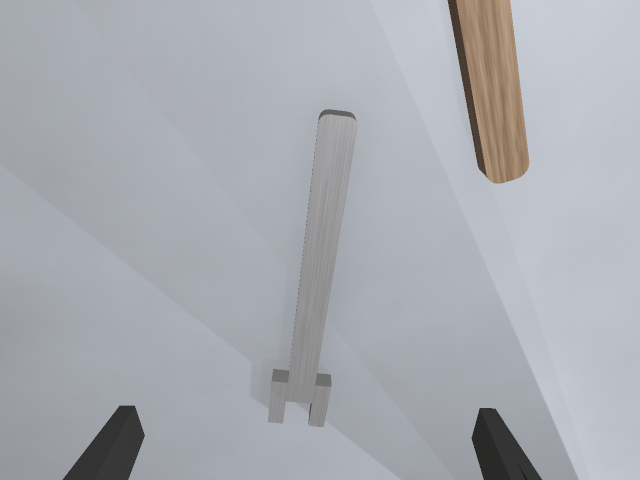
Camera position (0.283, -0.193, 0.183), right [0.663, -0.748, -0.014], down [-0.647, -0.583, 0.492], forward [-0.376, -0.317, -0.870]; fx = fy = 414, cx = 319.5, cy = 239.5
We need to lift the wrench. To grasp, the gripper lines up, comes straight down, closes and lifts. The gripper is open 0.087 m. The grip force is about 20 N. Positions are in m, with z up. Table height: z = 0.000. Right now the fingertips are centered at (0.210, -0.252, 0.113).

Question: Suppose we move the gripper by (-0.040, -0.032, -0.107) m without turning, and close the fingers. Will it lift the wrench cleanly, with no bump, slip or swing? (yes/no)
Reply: yes

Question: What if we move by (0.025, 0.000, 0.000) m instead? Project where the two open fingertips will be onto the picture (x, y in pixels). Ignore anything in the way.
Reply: (192, 372) and (560, 374)

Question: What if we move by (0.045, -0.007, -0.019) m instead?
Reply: (275, 289) and (607, 290)

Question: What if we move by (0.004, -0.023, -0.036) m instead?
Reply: (243, 354) and (493, 356)

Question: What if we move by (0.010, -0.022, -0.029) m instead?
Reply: (247, 359) and (513, 361)

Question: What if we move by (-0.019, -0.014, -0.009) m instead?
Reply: (163, 444) and (446, 446)

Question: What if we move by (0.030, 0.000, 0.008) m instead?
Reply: (193, 387) and (599, 390)

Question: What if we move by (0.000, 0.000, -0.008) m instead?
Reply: (151, 395) and (466, 397)
